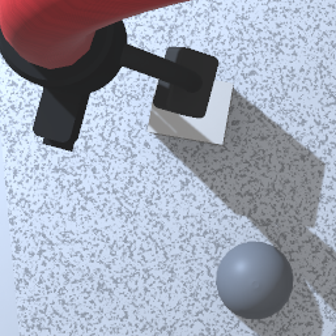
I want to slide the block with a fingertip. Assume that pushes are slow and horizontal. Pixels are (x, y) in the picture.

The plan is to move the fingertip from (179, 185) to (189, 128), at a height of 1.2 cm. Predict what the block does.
It slides along with almost no turn.
